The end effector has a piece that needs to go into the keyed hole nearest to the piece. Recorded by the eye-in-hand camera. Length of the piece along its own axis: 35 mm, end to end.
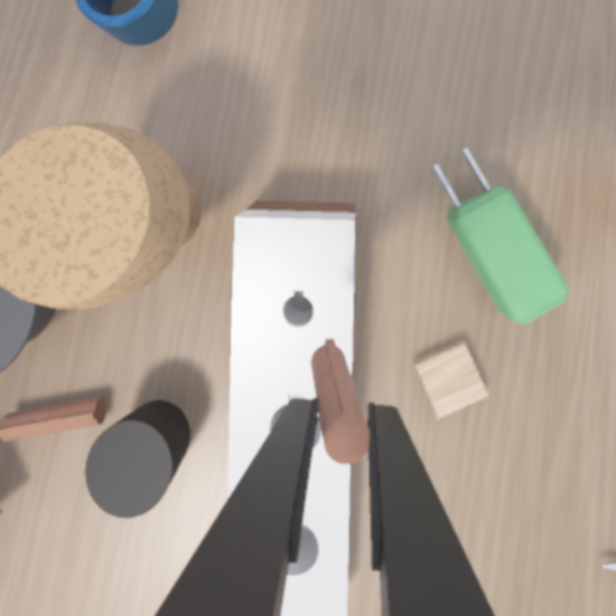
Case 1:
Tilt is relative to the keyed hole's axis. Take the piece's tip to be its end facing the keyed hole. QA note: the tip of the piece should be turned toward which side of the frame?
Right
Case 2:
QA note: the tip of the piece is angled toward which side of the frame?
Left
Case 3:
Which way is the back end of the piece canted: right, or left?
It's canted right.
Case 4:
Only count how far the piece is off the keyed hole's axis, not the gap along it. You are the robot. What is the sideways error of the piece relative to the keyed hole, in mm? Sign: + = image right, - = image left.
+11.8 mm
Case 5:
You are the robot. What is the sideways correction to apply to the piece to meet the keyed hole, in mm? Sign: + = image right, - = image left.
-11.8 mm
